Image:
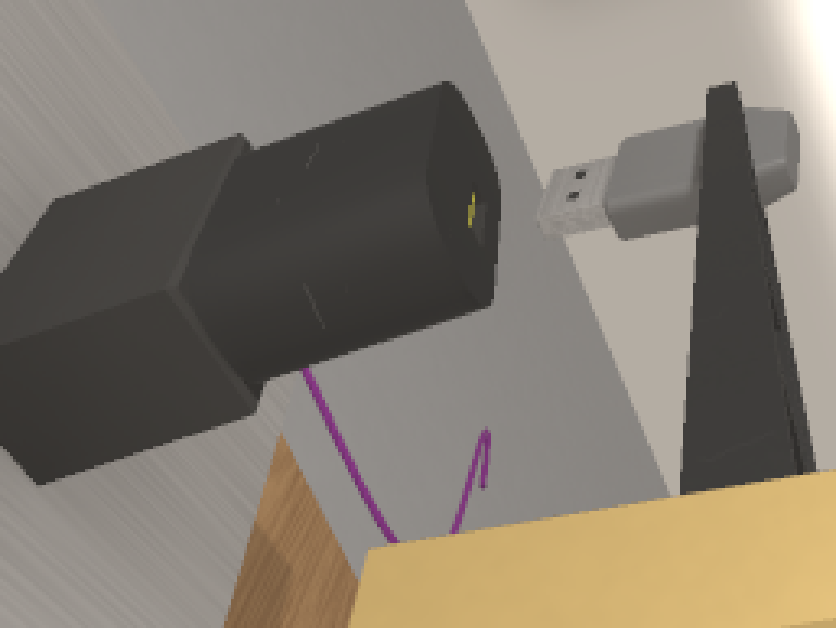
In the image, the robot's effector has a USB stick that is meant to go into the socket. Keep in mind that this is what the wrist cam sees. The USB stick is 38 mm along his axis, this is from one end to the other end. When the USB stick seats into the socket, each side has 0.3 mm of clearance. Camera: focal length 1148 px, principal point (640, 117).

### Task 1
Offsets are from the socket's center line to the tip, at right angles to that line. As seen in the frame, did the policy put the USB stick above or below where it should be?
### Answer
Below

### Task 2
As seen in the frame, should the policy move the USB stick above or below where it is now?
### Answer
Above

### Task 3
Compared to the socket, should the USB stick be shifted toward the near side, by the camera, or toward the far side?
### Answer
Toward the far side, 11 mm.

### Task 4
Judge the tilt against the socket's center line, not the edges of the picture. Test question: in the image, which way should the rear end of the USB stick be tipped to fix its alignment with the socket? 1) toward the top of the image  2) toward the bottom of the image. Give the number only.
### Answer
1

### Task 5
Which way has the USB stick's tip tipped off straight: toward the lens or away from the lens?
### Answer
Away from the lens, by 13°.

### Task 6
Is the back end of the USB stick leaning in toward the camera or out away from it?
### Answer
toward

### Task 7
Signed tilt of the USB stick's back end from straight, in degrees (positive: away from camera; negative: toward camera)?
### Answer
-13°
